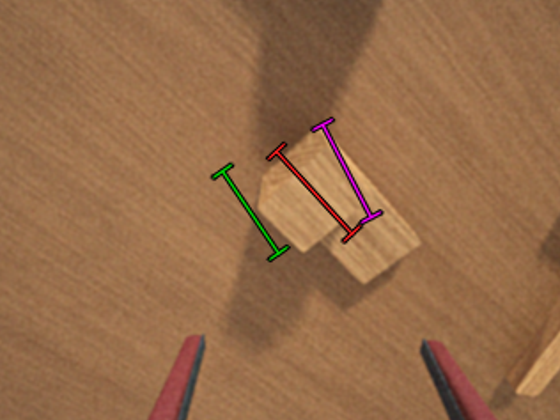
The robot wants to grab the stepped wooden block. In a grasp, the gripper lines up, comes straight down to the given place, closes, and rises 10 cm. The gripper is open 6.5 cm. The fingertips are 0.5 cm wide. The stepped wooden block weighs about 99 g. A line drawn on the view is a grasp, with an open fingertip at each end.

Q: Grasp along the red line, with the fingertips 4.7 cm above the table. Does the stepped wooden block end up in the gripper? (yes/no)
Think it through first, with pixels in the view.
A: Open fingertips: [276, 151] and [351, 233]
Way in: clear.
The fingers overlap it by 1.3 cm from their tips.
Width at the pads: 3.6 cm
Once gripped, the pads press on it head-on.
Weight: about 99 g
Center of mass: [330, 201], 1.7 cm horizontally from the middle of where it's gripped
The pads can hold that.
Answer: yes
